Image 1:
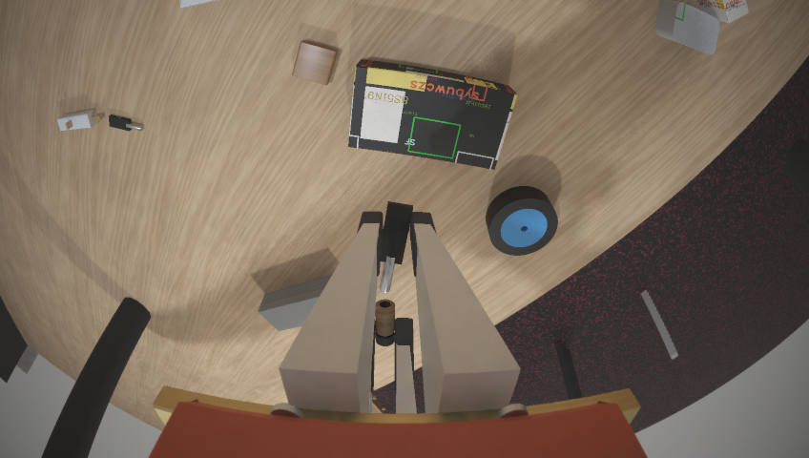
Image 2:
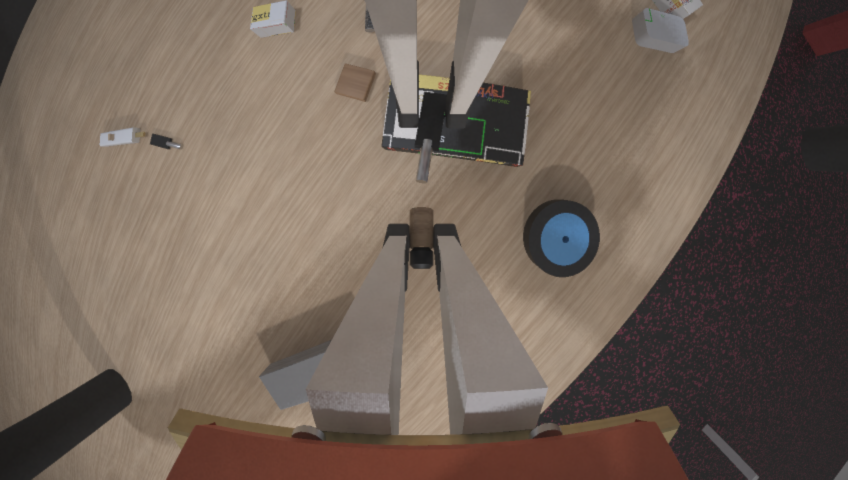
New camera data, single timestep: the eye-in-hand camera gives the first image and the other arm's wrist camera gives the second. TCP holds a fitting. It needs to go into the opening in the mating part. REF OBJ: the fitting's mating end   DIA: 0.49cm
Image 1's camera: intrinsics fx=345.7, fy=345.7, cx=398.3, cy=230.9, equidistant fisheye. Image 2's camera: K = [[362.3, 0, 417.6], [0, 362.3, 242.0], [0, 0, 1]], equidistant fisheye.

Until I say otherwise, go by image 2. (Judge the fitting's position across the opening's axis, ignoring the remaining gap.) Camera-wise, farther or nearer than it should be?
Nearer

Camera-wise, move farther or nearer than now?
Farther

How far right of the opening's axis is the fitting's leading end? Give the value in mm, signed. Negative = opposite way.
0.0

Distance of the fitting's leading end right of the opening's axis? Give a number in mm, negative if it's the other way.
0.0

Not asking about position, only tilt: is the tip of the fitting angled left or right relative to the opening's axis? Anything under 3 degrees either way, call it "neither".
left

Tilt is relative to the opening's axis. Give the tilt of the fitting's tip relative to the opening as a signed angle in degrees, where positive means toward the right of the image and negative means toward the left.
-9°
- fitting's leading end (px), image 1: (384, 289)
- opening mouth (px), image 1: (385, 304)
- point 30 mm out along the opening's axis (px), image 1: (385, 247)
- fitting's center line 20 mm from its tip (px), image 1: (392, 250)
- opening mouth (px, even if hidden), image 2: (421, 209)
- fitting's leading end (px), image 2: (421, 181)
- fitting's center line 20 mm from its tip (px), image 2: (428, 136)
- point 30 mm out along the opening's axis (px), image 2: (421, 141)
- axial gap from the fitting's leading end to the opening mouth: 10.7 mm
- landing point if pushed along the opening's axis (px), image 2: (421, 207)
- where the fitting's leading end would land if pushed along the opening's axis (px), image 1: (384, 308)
